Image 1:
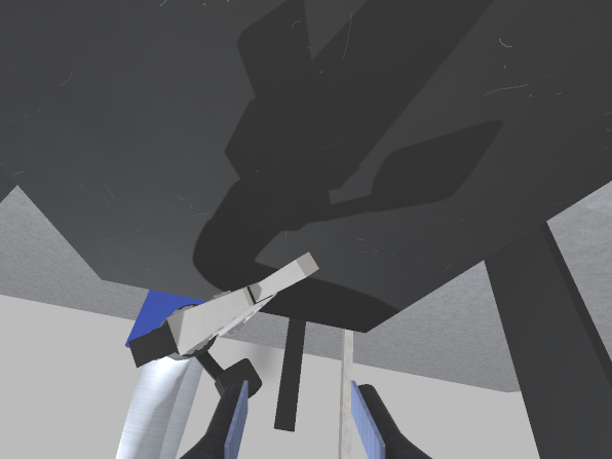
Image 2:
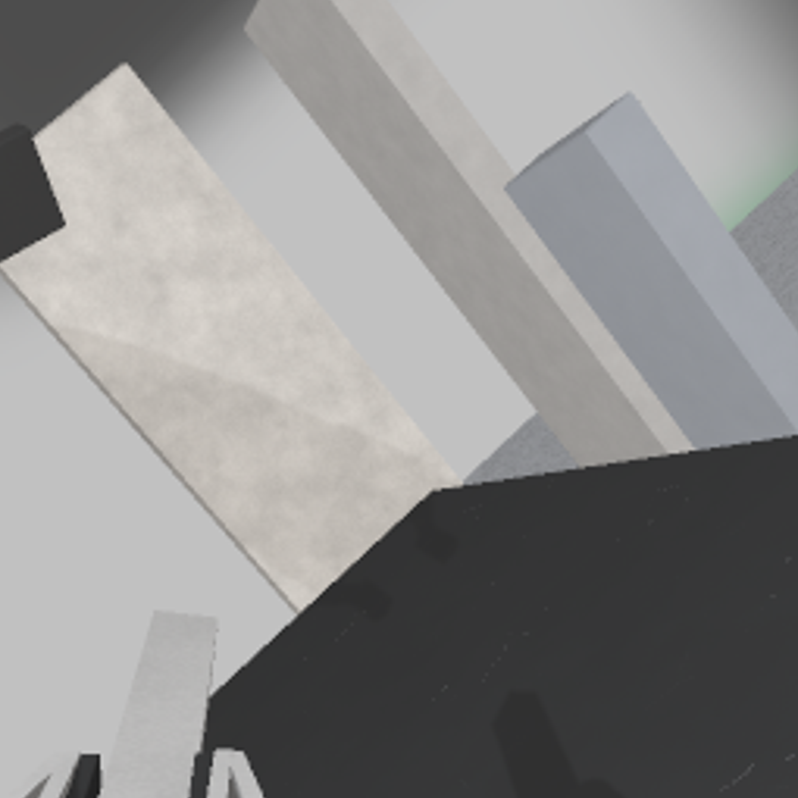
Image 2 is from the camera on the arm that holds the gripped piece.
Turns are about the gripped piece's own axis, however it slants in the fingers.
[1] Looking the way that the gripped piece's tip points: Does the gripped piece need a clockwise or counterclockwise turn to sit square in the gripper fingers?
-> counterclockwise
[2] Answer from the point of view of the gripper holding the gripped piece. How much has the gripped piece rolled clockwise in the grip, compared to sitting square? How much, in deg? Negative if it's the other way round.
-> +8
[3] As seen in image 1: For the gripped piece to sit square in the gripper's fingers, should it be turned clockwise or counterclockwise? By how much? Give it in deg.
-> 8 deg clockwise
